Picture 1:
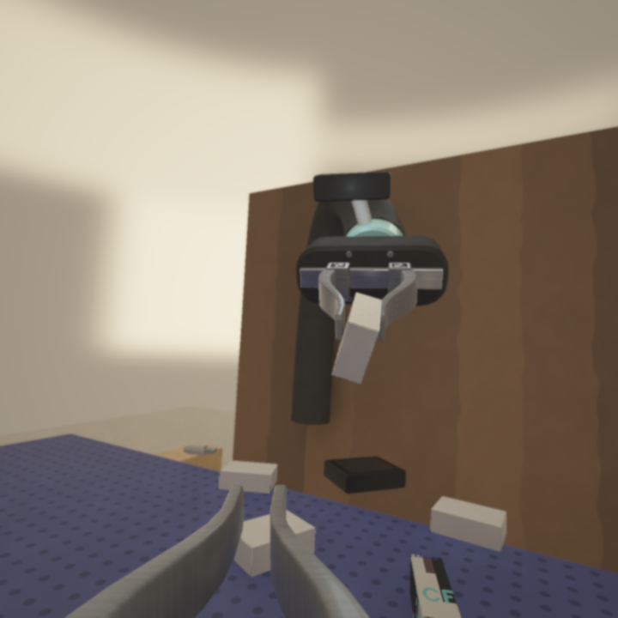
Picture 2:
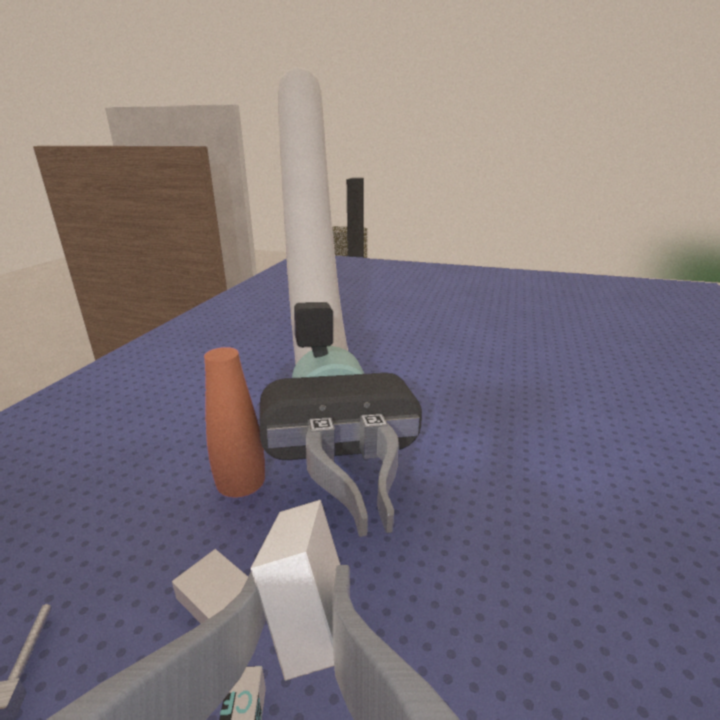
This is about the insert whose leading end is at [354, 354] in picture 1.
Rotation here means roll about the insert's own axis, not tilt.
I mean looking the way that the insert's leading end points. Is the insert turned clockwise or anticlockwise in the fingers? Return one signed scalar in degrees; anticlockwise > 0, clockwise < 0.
17
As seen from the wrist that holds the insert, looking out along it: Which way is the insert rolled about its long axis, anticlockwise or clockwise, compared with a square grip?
anticlockwise
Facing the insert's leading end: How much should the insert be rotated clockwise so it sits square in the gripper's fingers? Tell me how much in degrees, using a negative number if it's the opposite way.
-17
